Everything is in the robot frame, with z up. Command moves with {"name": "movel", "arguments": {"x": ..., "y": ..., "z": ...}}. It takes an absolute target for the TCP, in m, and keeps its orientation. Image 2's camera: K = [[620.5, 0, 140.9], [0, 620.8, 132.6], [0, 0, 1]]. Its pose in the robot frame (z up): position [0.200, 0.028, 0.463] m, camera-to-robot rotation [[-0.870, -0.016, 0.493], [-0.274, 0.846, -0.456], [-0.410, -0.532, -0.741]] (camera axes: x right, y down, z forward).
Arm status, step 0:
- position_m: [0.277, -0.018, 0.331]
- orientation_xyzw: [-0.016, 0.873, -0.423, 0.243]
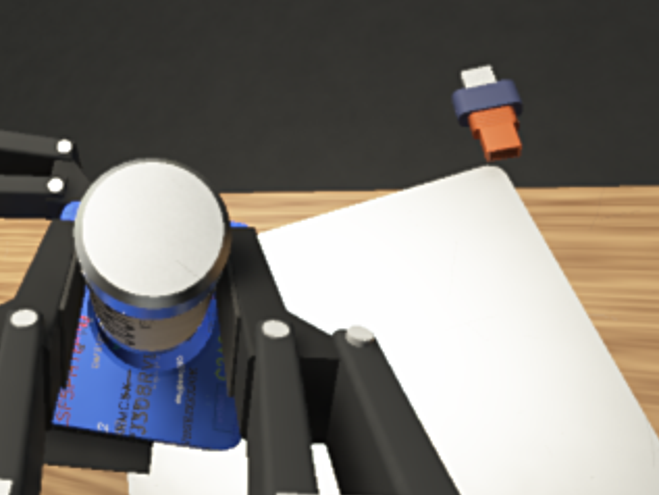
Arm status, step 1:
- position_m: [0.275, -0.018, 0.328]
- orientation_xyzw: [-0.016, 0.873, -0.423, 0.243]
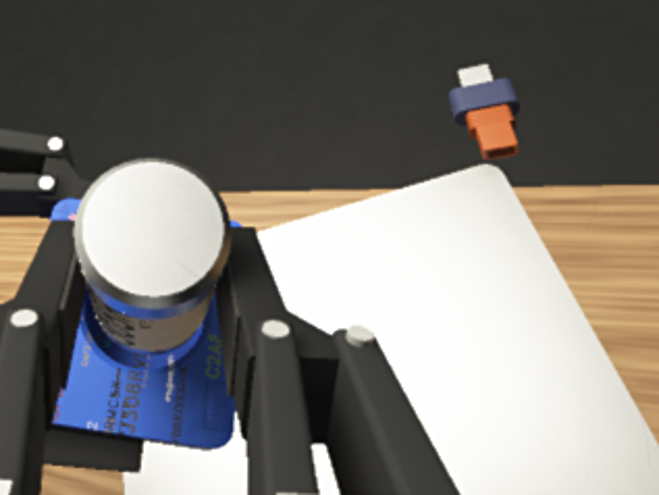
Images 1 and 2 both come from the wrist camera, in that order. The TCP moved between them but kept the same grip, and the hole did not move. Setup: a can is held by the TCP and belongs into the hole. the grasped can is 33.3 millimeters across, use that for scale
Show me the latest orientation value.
[-0.016, 0.873, -0.423, 0.243]
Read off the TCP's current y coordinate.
-0.018
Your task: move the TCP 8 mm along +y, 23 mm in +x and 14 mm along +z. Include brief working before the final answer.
Now at [0.275, -0.018, 0.328]
Move by [0.023, 0.008, 0.014]
x: 0.275 + 0.023 = 0.298
y: -0.018 + 0.008 = -0.010
z: 0.328 + 0.014 = 0.342
So: {"name": "movel", "arguments": {"x": 0.298, "y": -0.010, "z": 0.342}}
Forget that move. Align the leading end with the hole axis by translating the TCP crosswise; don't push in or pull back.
{"name": "movel", "arguments": {"x": 0.276, "y": -0.017, "z": 0.329}}
